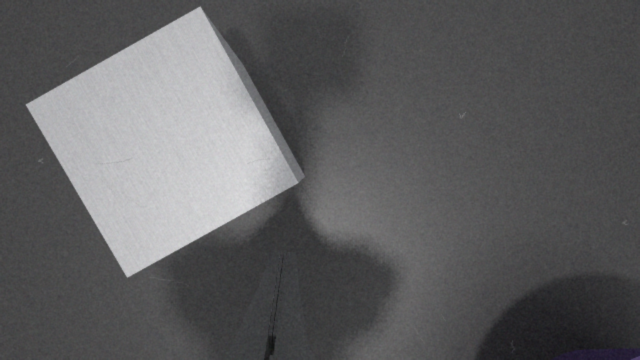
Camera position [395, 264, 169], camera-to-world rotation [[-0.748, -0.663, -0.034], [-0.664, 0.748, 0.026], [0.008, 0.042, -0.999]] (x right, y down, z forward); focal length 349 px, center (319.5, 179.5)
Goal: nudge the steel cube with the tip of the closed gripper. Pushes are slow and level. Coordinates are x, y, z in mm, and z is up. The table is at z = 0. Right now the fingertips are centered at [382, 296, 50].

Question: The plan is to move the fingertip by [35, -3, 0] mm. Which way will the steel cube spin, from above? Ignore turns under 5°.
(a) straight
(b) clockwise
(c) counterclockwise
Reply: a

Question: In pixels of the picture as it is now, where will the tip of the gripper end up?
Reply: [213, 185]
